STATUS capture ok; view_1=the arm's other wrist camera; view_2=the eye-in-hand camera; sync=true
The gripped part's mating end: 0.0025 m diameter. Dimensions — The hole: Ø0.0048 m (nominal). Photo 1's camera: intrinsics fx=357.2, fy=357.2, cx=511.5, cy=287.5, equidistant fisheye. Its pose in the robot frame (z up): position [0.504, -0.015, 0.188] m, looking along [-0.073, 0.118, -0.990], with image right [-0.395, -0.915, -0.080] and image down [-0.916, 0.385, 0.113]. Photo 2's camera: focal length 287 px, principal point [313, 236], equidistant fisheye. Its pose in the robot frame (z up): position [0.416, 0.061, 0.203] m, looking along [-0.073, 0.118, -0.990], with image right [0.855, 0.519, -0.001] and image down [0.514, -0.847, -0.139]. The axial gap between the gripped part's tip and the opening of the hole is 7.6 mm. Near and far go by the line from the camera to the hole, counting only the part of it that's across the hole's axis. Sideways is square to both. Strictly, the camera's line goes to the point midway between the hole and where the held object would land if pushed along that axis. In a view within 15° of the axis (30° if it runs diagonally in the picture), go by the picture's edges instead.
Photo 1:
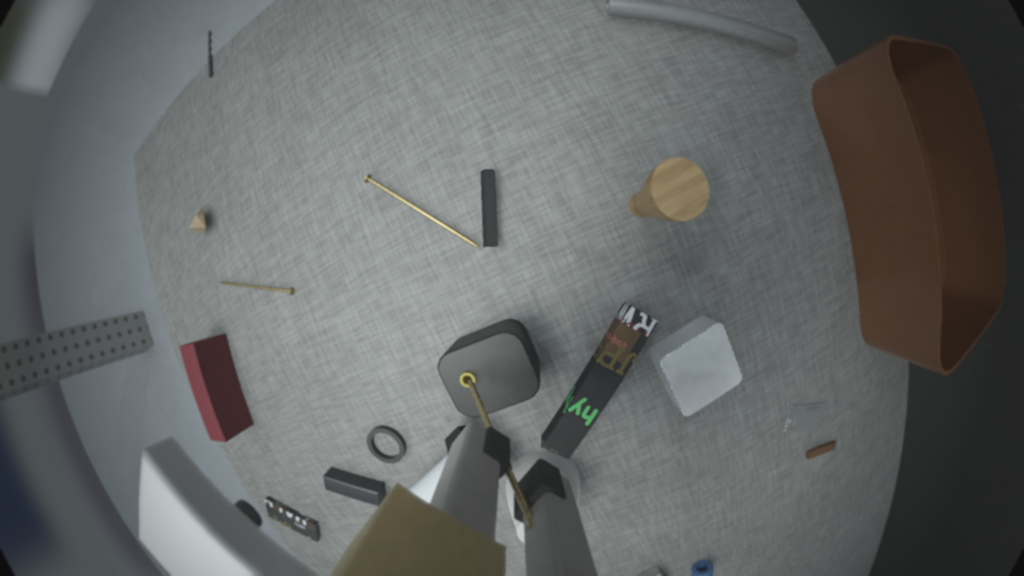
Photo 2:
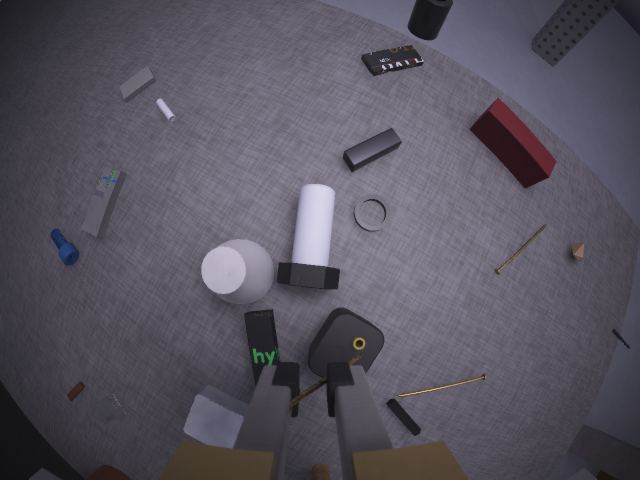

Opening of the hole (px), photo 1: [467, 380]
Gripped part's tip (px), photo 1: [469, 378]
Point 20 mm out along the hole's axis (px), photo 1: [458, 397]
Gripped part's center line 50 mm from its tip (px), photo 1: [504, 461]
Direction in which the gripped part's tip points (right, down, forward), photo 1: [-0.33, -0.38, 0.87]
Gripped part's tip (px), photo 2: [361, 354]
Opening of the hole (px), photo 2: [359, 343]
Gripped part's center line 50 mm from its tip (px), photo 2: [321, 382]
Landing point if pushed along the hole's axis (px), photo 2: [359, 351]
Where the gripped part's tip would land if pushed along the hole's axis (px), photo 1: [472, 372]
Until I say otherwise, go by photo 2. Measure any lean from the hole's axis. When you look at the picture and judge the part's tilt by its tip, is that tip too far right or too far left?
The tip is too far right.
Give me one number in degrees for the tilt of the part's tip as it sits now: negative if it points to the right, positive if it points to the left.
-29°
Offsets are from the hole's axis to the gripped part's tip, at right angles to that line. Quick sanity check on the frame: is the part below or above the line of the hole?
Below
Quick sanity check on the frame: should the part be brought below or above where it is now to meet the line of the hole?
Above
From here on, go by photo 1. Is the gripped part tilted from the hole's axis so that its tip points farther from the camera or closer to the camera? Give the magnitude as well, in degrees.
Closer, 3°
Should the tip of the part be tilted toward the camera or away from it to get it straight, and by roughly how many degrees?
Away from the camera, 3°
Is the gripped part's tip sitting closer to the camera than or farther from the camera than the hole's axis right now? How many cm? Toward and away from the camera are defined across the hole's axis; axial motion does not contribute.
Closer, 0.46 cm
